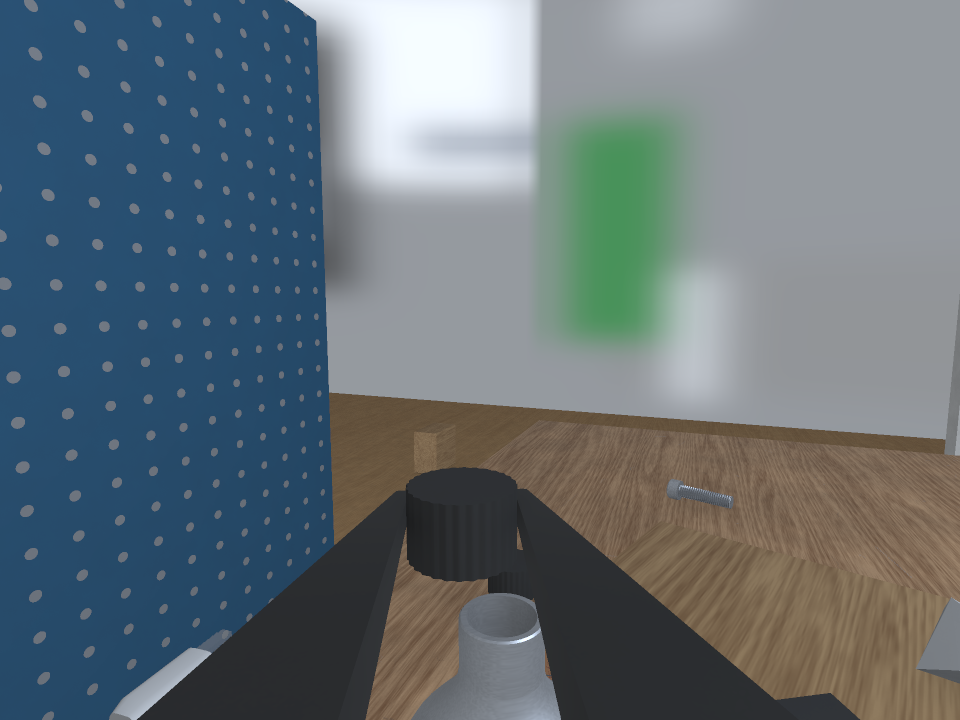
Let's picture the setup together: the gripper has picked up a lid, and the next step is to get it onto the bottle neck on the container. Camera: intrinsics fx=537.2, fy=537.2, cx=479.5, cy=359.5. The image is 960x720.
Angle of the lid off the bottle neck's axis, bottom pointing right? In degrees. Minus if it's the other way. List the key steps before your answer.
Bottom at [462, 553]
10 mm back along its center line: [461, 514]
If it were straight, that would be at [461, 514]
The difference has a component of 0.0 px right
At about 4.03 px/mm, that's 0.0 / 4.03 = 0.0 mm
Its back end leans asin(0.0 / 10) = 0° that way
So: 0
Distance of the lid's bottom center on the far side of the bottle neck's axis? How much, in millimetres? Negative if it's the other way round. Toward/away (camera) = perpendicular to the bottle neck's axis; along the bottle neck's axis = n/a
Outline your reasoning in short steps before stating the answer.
Bottom at [462, 553], bottle neck at [501, 615]
Gap along the axis ≈ 12.3 mm
Pushed straight on, it lands at [462, 599]
Its miss has a component of 15.6 px farther from the camera
Scale that way ≈ 2.31 px/mm
Offset = 15.6 / 2.31 = 6.8 mm
So: 6.8
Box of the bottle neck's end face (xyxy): [460, 593, 543, 641]
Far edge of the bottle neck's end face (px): [500, 592]
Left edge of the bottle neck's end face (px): [460, 615]
